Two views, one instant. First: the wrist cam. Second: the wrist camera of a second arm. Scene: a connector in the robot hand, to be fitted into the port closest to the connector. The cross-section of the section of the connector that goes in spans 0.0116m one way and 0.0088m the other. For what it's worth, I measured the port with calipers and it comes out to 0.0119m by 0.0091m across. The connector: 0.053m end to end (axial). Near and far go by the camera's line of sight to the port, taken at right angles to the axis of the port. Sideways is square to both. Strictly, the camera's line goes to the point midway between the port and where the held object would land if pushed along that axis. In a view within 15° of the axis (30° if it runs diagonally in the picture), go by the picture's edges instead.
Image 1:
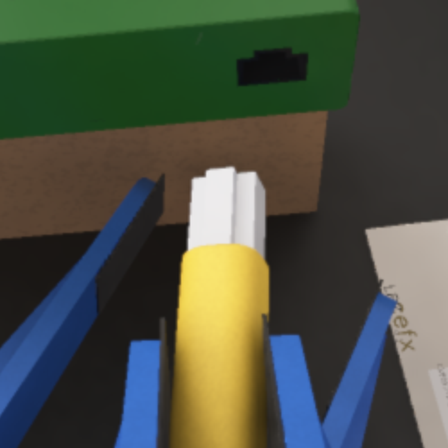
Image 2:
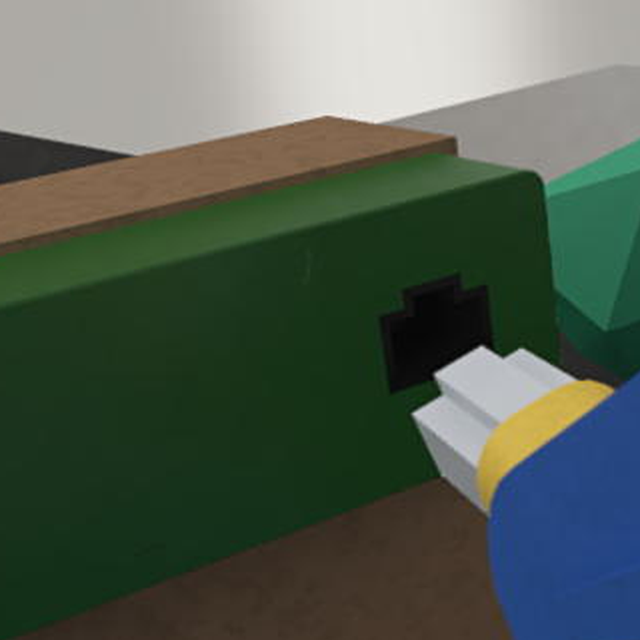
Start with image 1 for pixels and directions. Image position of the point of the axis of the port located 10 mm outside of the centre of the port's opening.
[279, 111]
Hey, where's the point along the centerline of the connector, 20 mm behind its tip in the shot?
[224, 289]
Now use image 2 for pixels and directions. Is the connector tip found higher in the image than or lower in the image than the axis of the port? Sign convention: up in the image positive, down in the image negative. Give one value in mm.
-4.8
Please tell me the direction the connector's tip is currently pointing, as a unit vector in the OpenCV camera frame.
[-0.37, -0.23, 0.90]
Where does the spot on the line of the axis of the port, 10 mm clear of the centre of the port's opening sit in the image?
[488, 359]
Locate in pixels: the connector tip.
[480, 409]
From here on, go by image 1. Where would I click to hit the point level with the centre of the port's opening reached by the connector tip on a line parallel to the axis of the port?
[214, 66]
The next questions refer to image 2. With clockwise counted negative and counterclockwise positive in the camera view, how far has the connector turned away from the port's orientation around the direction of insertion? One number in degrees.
+17°
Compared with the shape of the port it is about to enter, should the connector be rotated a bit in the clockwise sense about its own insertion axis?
Yes
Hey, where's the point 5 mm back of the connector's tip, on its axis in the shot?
[504, 427]
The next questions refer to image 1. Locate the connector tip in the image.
[229, 183]
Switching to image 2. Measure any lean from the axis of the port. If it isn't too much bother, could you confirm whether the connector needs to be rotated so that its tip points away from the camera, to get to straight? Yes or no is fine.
No
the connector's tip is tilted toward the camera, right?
no
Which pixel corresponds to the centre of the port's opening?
[438, 338]
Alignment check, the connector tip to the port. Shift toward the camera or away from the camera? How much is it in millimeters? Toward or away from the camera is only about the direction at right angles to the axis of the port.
11.0 mm away
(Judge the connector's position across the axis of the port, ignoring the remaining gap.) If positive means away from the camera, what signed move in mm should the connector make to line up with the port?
+11.0 mm
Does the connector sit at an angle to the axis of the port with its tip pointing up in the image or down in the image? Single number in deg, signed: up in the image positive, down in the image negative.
5
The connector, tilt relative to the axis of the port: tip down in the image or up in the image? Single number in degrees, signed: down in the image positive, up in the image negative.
-5
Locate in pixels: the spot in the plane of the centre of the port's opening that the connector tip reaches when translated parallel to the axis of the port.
[343, 343]
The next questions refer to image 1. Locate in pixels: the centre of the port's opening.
[272, 69]
